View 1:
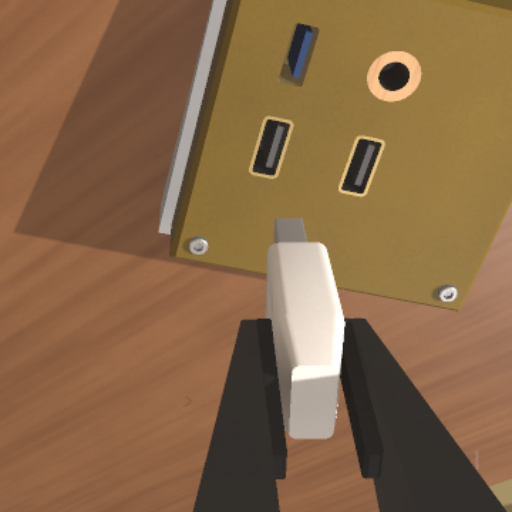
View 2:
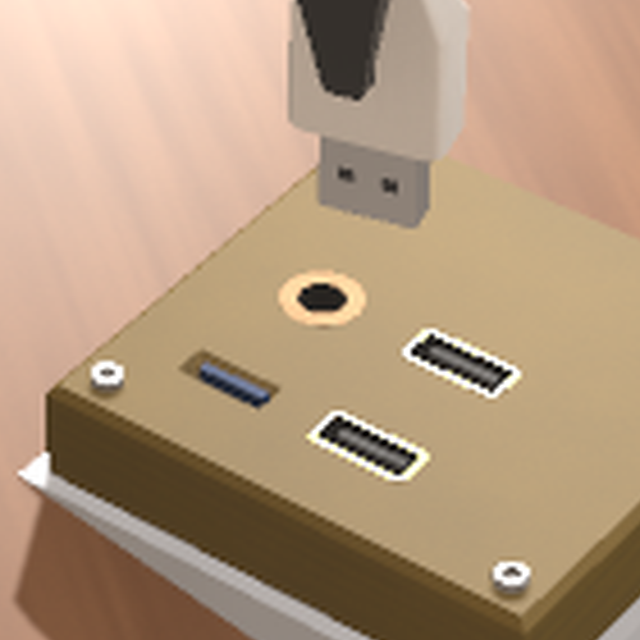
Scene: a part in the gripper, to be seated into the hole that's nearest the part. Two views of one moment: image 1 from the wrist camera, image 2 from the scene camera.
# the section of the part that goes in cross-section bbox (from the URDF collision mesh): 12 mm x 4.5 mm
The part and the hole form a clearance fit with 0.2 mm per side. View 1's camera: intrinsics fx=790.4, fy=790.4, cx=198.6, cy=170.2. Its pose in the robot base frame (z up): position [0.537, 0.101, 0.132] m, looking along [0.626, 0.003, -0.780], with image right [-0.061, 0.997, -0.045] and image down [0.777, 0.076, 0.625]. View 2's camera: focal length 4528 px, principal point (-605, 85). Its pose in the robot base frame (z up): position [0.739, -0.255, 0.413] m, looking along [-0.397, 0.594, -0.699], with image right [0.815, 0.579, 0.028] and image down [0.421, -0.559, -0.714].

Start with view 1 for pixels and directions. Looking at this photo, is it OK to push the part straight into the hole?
No. Roll the part 13.7 degrees clockwise, as seen from its tail end. Then push it straight in.
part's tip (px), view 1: (287, 248)
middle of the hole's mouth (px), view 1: (270, 147)
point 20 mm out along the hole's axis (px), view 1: (279, 196)
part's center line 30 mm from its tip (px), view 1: (308, 376)
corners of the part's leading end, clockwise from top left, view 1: (274, 217), (302, 217), (299, 278), (272, 278)
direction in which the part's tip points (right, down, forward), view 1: [0.00, -0.47, 0.88]
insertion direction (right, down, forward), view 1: [0.00, -0.47, 0.88]
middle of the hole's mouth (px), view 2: (368, 446)
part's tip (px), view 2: (373, 207)
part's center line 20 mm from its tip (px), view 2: (376, 70)
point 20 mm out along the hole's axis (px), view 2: (371, 320)
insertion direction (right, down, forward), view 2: [0.11, 0.80, 0.59]
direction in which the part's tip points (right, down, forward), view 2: [0.11, 0.80, 0.59]
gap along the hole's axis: 37.3 mm
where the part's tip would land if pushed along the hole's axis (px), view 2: (366, 447)
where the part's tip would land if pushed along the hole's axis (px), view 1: (269, 147)

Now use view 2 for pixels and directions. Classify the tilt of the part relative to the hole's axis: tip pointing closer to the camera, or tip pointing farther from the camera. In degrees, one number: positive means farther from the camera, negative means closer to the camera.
0.0
